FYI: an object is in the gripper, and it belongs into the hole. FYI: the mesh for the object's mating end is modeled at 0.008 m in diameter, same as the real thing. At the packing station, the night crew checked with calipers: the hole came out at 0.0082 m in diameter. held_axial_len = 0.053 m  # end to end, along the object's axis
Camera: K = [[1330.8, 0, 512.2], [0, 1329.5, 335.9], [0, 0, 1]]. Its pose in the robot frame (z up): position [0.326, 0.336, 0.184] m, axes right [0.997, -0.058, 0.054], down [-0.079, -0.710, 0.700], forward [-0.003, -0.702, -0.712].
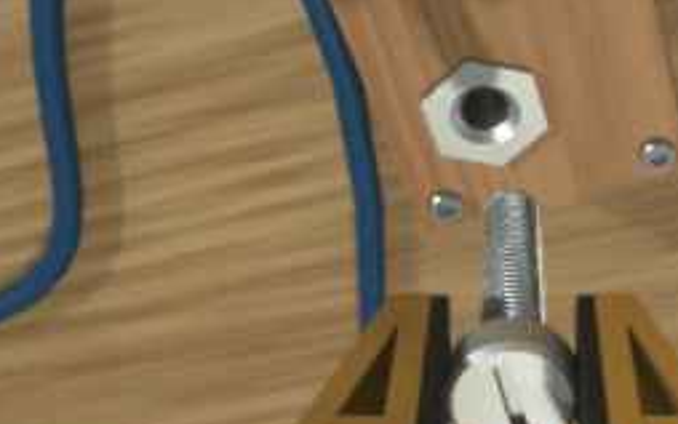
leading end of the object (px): (512, 213)
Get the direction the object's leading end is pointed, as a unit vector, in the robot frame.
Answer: [0.04, -0.27, -0.96]
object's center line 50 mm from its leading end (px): (512, 391)
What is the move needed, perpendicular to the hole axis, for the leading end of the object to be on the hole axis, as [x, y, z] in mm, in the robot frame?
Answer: [-3.1, -1.8, 0.0]
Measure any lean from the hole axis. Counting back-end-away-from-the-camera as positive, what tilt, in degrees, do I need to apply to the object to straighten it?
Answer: 16 degrees
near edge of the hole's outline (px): (483, 94)
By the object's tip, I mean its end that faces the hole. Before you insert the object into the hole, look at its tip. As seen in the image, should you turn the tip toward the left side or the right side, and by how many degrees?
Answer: The left side, 2 degrees
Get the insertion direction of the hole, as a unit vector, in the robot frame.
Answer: [0.00, 0.00, -1.00]
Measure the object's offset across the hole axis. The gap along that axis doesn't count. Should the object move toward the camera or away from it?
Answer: away
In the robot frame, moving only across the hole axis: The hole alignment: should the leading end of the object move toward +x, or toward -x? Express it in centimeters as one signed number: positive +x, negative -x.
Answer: -0.31
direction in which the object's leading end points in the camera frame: [0.00, -0.49, 0.87]
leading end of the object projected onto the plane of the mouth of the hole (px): (503, 105)
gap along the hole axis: 2.76 cm
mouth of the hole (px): (485, 115)
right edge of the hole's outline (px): (510, 113)
